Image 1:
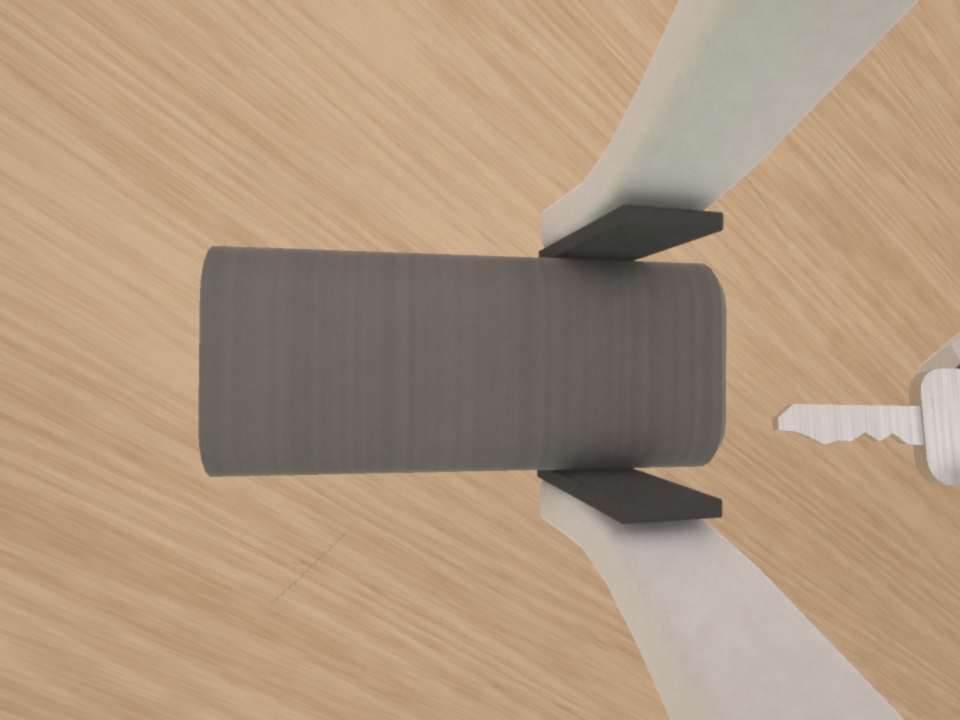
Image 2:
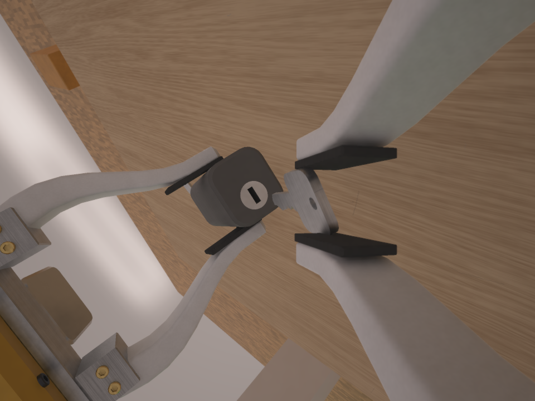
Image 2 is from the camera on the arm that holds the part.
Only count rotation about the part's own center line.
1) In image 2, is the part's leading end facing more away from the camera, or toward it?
away
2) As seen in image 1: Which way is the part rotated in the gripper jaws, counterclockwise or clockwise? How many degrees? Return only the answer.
clockwise, 26°
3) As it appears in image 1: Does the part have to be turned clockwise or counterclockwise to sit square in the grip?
counterclockwise
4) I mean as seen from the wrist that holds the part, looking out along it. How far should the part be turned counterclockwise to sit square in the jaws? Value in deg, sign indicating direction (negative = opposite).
-26
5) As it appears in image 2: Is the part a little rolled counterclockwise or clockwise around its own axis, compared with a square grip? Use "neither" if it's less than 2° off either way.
counterclockwise
